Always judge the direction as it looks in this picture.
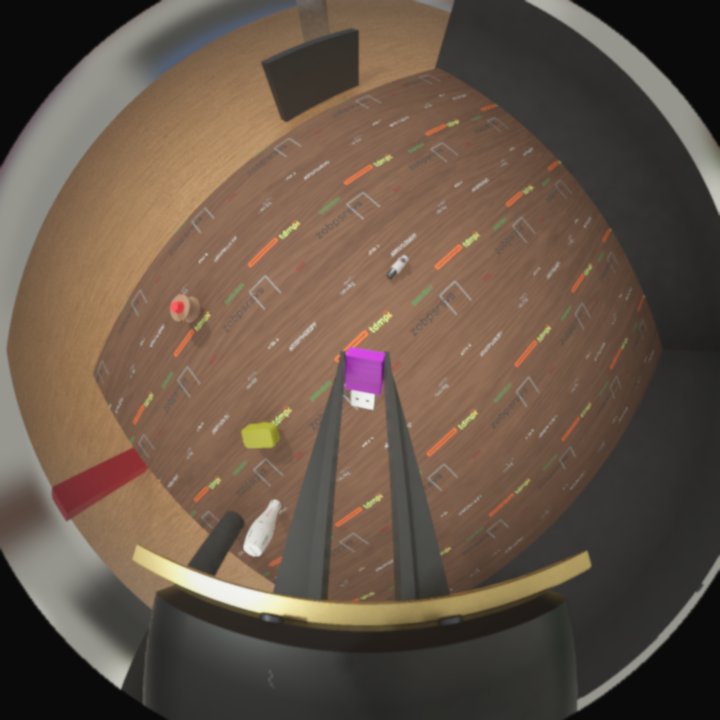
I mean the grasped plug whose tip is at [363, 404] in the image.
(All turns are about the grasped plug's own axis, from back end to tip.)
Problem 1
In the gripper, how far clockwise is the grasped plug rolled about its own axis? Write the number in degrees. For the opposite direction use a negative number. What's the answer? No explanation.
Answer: 13
